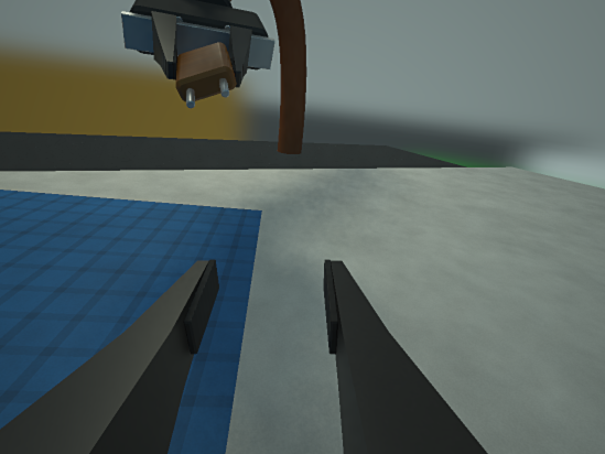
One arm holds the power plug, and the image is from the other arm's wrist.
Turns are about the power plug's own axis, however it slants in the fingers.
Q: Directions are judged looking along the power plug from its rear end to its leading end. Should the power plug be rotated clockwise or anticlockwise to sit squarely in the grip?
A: anticlockwise

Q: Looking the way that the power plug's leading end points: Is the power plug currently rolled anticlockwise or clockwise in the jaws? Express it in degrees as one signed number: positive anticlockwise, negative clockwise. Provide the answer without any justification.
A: -25

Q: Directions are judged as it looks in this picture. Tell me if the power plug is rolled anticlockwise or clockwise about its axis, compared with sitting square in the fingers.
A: anticlockwise
